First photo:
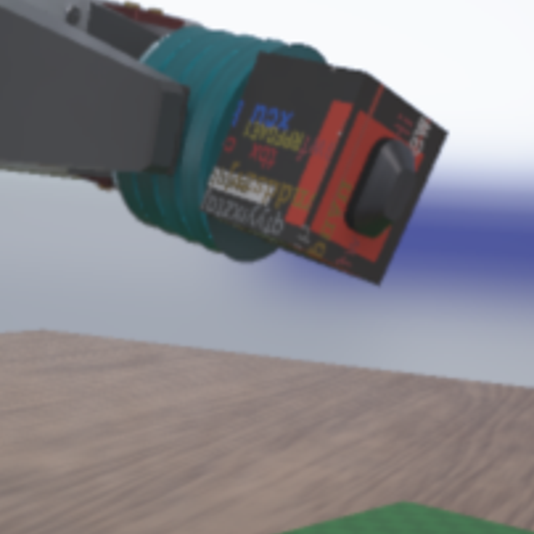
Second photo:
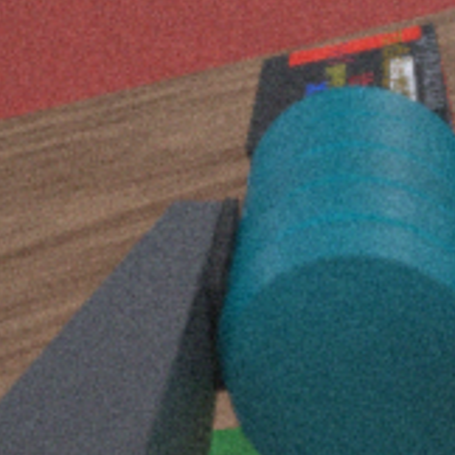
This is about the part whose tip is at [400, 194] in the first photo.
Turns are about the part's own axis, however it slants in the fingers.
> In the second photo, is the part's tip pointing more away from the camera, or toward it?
Away

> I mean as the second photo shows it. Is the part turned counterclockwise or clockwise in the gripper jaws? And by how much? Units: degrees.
Counterclockwise, 13°
